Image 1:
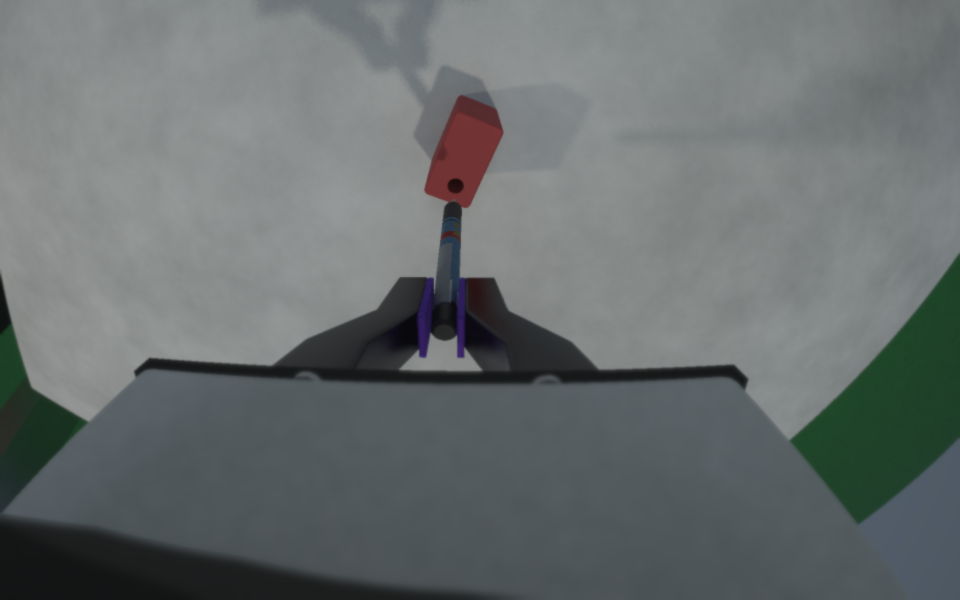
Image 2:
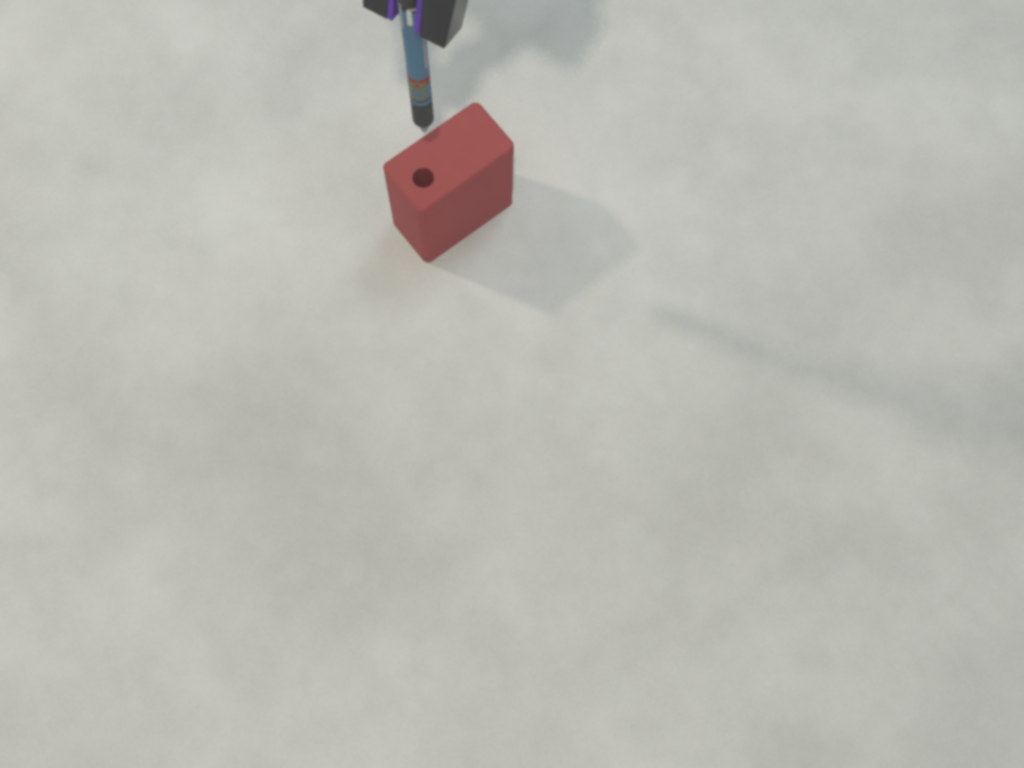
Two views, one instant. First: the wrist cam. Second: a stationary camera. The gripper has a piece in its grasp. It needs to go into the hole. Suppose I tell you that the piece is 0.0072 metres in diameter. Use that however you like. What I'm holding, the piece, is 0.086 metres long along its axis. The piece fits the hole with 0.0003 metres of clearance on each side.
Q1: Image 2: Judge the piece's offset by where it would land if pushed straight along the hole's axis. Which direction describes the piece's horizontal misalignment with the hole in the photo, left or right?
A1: Right

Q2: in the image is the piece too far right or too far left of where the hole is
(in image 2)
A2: too far right

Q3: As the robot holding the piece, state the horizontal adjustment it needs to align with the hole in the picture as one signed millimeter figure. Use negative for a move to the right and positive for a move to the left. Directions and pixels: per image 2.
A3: +2.3 mm

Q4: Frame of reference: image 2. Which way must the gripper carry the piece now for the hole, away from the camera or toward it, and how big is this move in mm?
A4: Toward the camera, 3.2 mm.
